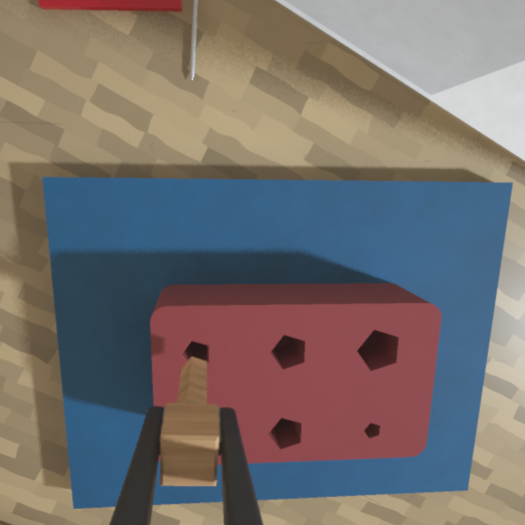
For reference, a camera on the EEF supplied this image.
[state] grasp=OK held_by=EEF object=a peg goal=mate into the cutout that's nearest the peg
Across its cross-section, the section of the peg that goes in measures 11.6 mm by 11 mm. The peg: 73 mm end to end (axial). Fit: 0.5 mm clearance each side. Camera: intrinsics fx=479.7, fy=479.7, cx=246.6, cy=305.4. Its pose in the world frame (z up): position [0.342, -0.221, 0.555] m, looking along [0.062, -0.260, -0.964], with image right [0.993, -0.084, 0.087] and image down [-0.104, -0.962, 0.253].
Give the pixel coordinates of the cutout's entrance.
(196, 354)

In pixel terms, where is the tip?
(195, 368)

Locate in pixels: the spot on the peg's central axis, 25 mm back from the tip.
(193, 393)

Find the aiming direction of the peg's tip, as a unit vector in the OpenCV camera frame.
[-0.08, -0.25, 0.96]

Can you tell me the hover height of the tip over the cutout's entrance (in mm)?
15

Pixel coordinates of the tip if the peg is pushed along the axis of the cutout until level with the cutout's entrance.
(196, 356)

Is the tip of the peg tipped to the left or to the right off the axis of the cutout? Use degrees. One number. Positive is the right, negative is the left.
0

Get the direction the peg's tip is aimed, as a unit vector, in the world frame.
[0.01, 0.00, -1.00]

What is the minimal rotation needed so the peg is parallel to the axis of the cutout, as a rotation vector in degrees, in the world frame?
[0, 1, 0]

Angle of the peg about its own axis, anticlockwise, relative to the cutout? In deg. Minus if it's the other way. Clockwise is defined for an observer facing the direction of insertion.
-3

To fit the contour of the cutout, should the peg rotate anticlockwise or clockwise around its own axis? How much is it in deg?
3° anticlockwise

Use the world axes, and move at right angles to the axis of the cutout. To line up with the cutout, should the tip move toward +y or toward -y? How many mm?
1 mm +y

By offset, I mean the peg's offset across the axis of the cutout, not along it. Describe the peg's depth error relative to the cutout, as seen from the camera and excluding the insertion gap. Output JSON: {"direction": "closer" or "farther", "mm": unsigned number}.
{"direction": "farther", "mm": 1}

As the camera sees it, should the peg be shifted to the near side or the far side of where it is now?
the near side
